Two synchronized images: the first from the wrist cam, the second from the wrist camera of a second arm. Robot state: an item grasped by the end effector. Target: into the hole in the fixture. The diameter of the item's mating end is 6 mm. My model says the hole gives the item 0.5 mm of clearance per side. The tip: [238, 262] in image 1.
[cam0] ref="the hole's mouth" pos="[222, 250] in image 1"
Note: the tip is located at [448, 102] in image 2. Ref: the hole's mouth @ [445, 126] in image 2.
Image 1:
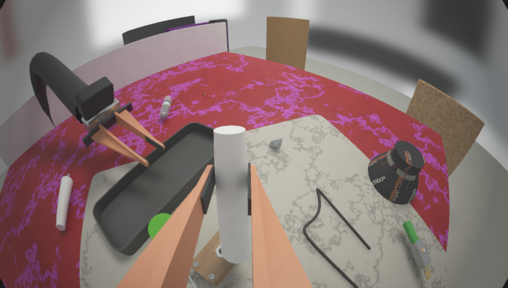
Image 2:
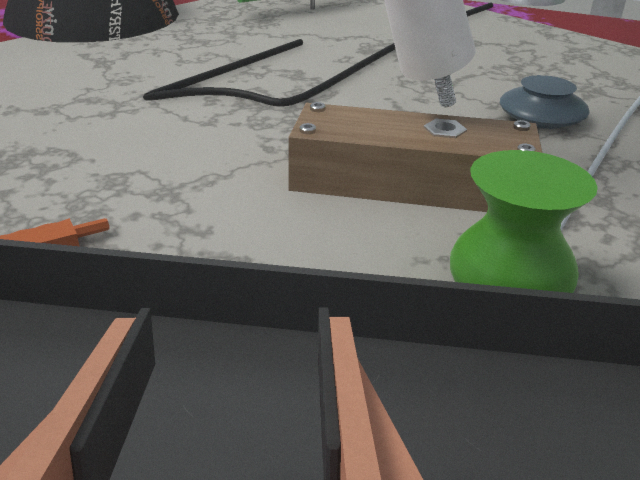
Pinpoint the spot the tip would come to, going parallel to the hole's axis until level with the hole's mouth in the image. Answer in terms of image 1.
[238, 262]

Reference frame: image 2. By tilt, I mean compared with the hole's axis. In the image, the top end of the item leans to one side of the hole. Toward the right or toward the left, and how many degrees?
Toward the left, 18°

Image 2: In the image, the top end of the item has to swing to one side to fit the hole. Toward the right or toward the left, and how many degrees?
Toward the right, 18°

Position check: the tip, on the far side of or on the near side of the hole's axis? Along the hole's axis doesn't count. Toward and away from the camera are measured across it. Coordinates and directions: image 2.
far side

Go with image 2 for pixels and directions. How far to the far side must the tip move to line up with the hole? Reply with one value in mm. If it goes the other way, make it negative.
-18.3

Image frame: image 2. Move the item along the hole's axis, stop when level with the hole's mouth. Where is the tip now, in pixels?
[447, 105]

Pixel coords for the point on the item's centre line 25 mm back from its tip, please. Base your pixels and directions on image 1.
[236, 245]

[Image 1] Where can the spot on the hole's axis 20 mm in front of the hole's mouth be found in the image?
[218, 245]

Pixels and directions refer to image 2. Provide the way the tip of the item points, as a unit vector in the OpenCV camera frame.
[0.33, 0.70, 0.63]

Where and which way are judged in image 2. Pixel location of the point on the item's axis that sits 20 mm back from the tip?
[436, 54]

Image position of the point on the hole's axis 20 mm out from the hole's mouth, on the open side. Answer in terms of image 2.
[453, 69]

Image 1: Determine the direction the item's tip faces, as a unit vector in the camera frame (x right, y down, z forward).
[-0.01, 0.94, 0.34]

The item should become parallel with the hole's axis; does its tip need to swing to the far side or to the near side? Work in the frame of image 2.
near side
